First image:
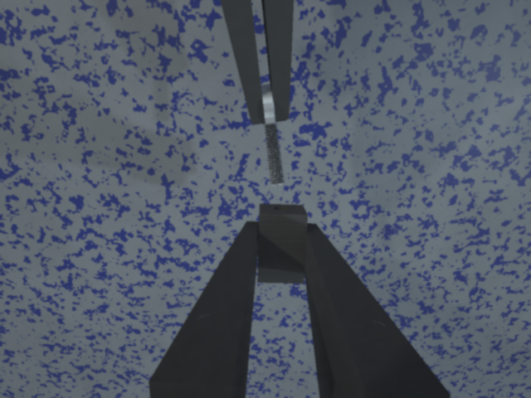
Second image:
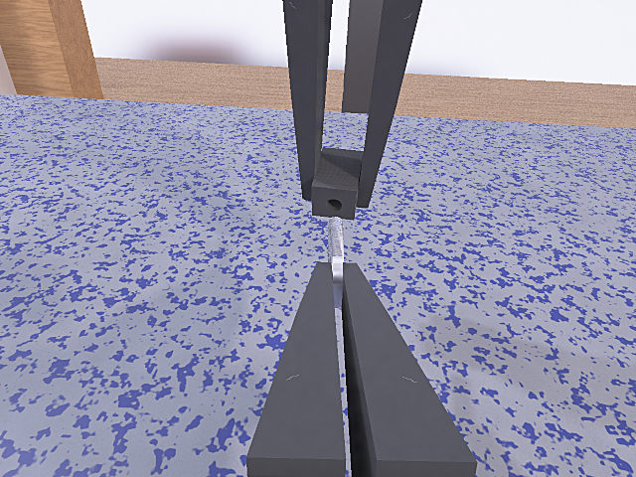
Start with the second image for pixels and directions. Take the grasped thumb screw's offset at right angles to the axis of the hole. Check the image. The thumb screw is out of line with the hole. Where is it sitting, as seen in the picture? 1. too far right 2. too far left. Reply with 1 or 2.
1
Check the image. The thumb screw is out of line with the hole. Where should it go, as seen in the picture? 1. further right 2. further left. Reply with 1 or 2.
2
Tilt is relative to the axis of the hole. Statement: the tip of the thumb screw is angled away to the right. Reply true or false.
false
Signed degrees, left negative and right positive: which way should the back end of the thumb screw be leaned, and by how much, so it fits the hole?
-9°
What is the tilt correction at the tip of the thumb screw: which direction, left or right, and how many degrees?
Right, 9°
